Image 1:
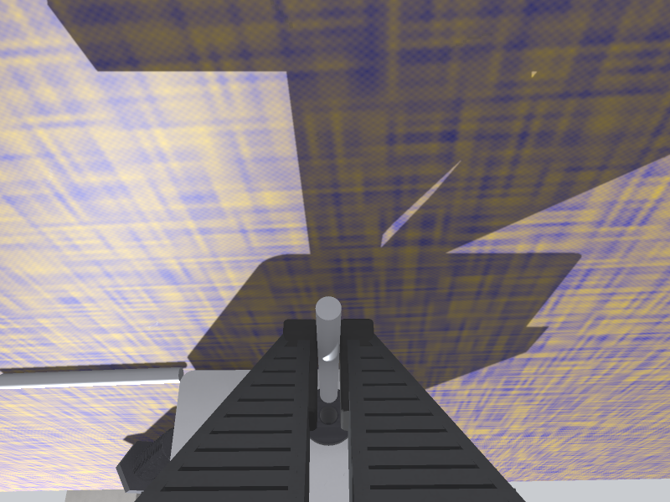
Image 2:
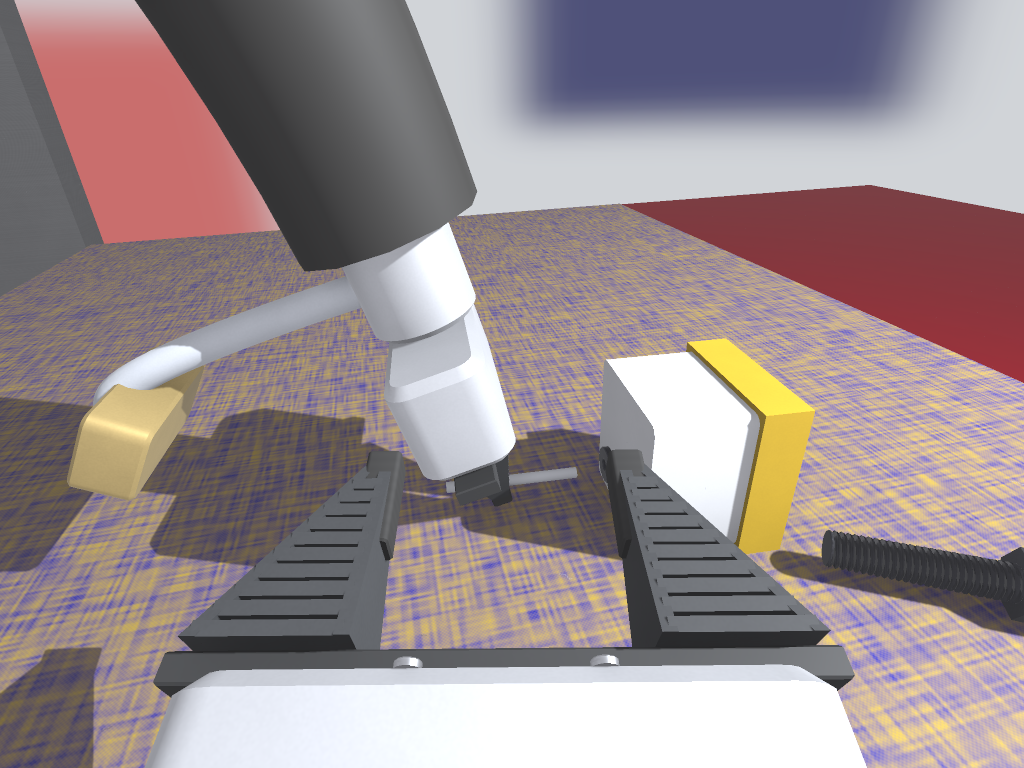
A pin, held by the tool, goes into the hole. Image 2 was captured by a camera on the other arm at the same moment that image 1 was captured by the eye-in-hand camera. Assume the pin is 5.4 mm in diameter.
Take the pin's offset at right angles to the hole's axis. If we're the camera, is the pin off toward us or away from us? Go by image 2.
away from us
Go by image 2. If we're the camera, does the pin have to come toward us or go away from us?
toward us
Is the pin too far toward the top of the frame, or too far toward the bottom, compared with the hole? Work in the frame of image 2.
Too far toward the bottom
